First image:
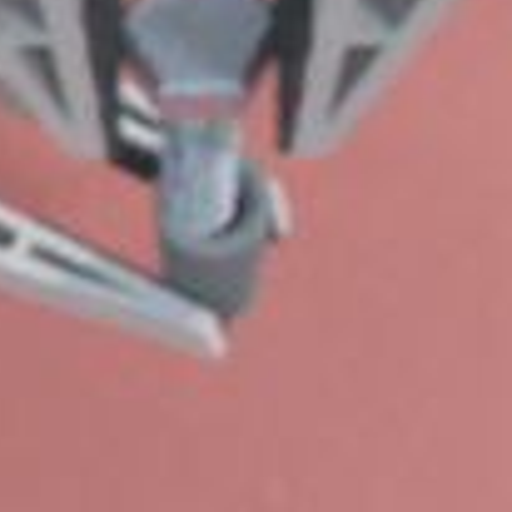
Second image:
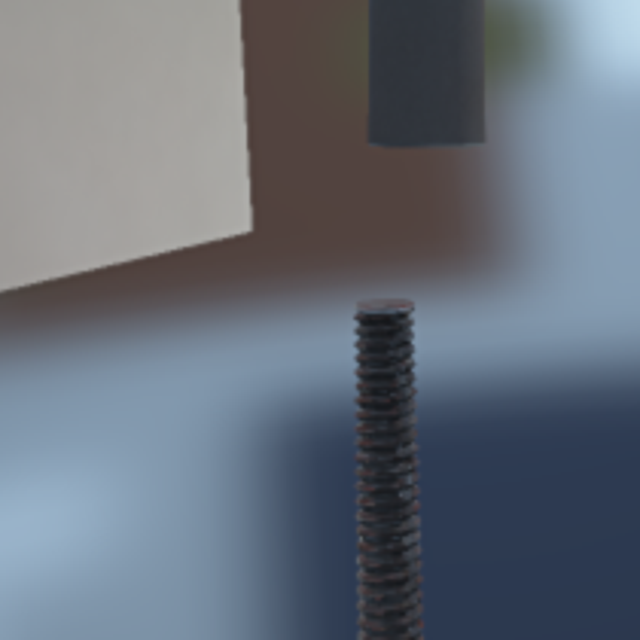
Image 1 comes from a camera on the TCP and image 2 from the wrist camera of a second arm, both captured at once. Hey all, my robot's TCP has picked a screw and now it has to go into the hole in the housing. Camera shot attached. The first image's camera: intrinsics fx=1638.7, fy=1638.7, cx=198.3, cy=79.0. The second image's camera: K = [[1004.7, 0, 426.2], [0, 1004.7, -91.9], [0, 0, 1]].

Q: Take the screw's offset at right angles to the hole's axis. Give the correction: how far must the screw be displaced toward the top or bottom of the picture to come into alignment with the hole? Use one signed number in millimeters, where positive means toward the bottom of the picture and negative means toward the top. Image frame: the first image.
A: -5 mm

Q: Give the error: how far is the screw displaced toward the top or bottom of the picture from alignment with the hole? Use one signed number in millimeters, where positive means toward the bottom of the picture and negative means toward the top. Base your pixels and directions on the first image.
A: +5 mm

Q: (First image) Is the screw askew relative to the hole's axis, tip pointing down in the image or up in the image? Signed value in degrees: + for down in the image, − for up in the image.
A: 1.9

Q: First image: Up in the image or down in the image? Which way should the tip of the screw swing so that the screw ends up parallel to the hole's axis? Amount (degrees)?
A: Up, 1.9 deg

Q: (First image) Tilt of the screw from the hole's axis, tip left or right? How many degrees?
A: Left, 0.1 deg

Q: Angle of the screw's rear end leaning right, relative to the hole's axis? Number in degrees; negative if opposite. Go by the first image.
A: 0.1
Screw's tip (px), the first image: (199, 203)
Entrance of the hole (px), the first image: (212, 199)
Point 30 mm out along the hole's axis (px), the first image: (213, 133)
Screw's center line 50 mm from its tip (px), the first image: (199, 46)
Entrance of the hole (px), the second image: (426, 146)
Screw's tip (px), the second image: (383, 302)
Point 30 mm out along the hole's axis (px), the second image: (426, 393)
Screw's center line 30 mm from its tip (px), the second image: (389, 565)
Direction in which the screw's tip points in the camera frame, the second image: [-0.03, -0.97, 0.22]
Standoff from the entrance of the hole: 20 mm
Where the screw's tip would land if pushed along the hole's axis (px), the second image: (385, 145)
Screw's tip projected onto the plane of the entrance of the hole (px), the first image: (200, 239)
